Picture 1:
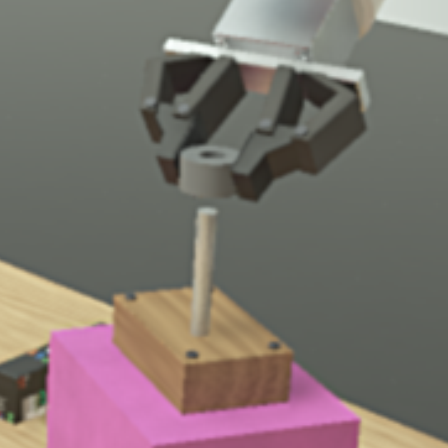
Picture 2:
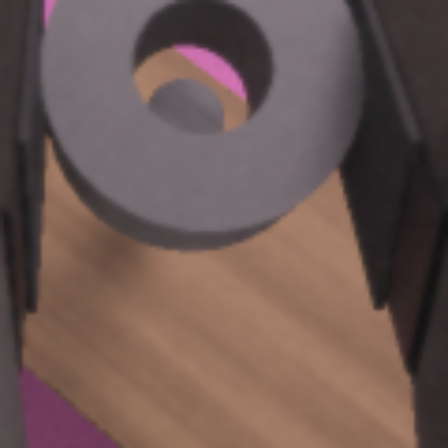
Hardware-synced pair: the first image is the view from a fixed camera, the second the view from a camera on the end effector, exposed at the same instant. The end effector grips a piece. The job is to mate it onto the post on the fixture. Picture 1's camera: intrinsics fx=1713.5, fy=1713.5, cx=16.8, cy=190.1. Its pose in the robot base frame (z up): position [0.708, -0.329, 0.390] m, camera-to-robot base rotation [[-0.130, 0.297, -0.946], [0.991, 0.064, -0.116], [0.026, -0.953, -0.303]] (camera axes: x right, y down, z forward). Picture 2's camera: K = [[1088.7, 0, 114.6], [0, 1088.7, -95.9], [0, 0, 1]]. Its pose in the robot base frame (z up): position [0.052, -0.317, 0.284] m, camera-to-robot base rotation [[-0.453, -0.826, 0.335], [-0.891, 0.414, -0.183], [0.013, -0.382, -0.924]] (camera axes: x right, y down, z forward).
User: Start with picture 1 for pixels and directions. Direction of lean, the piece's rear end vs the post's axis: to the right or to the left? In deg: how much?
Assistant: left, 1.2 degrees

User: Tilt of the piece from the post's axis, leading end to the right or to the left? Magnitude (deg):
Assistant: right, 1.2 degrees

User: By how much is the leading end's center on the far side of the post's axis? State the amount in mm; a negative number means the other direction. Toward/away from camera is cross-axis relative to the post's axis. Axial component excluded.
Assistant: 0.4
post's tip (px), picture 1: (207, 211)
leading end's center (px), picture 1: (210, 189)
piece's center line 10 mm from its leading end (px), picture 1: (211, 164)
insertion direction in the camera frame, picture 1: [-0.03, 0.95, 0.30]
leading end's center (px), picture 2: (186, 105)
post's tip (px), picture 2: (184, 117)
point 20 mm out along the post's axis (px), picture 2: (203, 65)
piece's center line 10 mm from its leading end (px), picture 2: (198, 76)
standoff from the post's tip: 9.0 mm
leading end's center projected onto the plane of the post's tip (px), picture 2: (179, 125)
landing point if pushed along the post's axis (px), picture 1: (209, 211)
